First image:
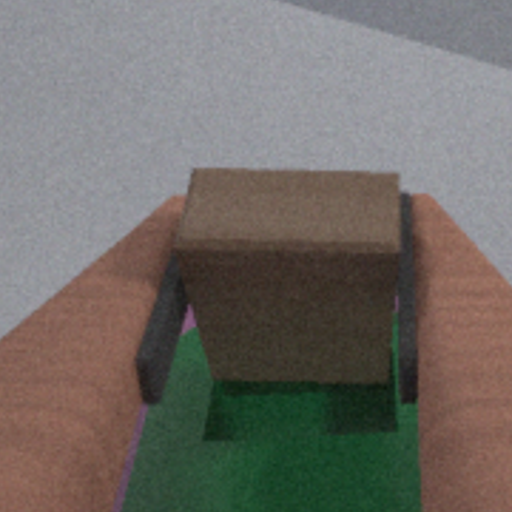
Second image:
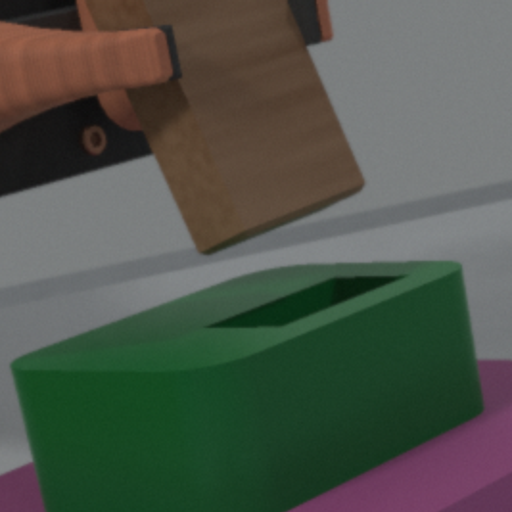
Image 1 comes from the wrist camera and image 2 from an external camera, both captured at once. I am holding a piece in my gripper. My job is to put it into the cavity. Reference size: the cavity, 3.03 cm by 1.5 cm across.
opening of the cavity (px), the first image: (303, 391)
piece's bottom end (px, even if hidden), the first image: (303, 345)
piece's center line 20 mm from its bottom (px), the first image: (298, 285)
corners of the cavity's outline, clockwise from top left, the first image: (217, 354), (392, 346), (398, 431), (202, 441)
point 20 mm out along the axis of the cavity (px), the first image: (296, 302)
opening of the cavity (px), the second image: (308, 300)
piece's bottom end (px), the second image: (286, 223)
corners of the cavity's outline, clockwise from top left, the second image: (203, 327), (334, 277), (410, 275), (280, 327)
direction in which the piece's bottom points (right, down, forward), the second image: [0.40, 0.90, 0.19]
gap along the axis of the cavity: 12 mm
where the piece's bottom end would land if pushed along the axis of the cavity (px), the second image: (301, 302)
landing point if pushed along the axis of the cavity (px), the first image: (307, 396)
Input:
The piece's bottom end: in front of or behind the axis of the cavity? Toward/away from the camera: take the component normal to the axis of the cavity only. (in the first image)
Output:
in front
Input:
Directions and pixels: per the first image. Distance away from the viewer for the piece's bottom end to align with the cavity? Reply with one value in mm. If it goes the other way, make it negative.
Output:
1
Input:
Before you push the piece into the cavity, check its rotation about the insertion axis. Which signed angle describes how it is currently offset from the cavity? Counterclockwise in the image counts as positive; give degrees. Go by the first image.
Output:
-2.7°
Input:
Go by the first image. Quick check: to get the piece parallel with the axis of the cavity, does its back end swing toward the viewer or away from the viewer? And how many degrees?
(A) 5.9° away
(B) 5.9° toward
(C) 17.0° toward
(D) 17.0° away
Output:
D
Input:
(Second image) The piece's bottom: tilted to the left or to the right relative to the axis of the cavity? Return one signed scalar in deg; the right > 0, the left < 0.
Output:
13.5
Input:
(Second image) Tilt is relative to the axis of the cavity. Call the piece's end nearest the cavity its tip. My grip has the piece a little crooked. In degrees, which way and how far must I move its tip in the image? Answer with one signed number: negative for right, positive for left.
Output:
13.5°
